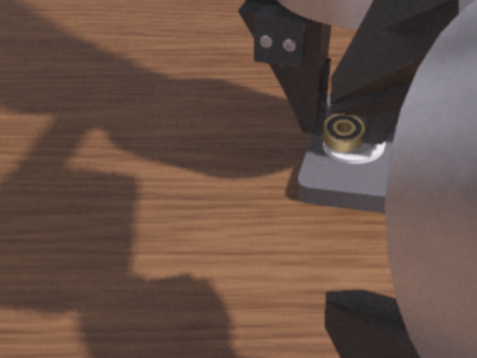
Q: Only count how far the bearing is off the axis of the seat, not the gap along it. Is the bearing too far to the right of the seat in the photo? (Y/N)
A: N
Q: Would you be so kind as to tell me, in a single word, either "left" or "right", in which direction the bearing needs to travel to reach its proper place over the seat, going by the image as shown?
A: right
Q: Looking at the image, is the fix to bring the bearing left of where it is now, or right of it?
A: The fix is to bring it right.
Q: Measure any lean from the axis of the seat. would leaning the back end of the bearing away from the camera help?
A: yes
